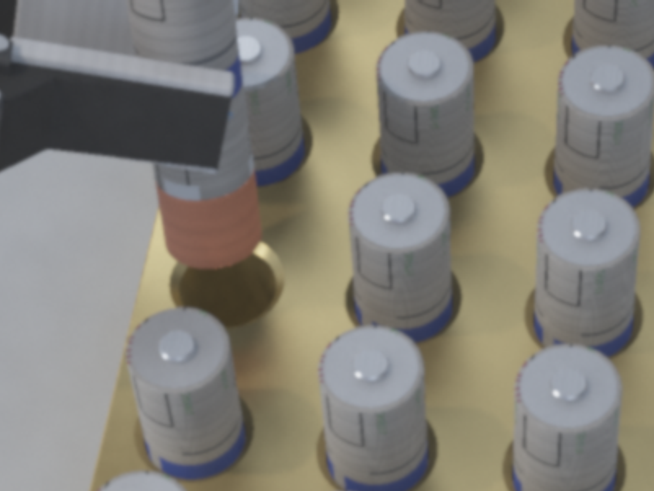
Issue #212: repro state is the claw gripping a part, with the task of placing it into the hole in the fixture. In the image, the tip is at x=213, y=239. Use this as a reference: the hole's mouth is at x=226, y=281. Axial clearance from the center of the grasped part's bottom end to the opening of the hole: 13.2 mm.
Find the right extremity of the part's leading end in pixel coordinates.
x=261, y=232

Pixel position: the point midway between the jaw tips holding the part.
x=227, y=85

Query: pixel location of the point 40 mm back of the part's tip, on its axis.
x=188, y=58

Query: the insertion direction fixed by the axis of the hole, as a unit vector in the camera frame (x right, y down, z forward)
[0.07, 0.52, 0.85]

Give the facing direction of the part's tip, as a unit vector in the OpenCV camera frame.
[0.09, 0.72, 0.69]

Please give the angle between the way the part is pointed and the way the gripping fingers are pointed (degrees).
75°

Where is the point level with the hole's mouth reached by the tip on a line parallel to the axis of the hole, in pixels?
x=220, y=281

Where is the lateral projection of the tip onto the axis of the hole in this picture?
x=220, y=240

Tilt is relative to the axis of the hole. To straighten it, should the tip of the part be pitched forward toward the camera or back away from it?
The tip should be pitched back away from the camera.

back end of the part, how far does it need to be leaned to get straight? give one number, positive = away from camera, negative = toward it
-15°

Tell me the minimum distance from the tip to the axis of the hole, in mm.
1.3 mm
